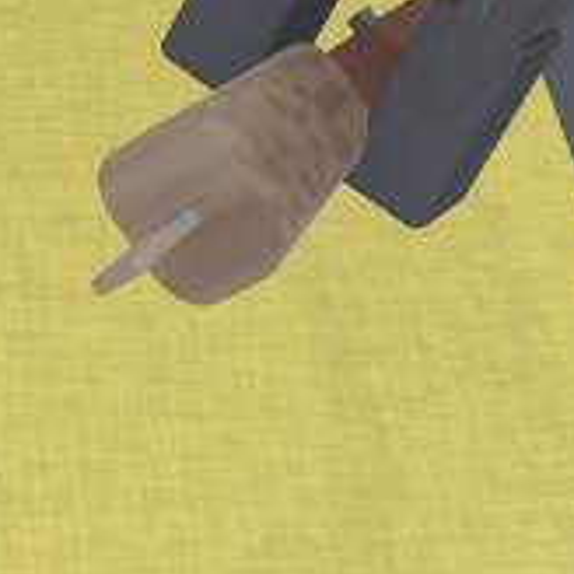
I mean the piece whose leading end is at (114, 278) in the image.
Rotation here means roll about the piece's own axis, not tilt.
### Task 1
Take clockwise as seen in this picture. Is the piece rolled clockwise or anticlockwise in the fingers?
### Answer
Clockwise

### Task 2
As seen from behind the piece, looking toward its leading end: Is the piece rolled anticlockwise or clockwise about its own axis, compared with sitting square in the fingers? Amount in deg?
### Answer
Anticlockwise, 27°

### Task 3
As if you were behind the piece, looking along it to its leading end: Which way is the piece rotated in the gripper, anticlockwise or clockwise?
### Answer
Anticlockwise

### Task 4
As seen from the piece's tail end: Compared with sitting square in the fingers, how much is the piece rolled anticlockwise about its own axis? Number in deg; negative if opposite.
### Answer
27
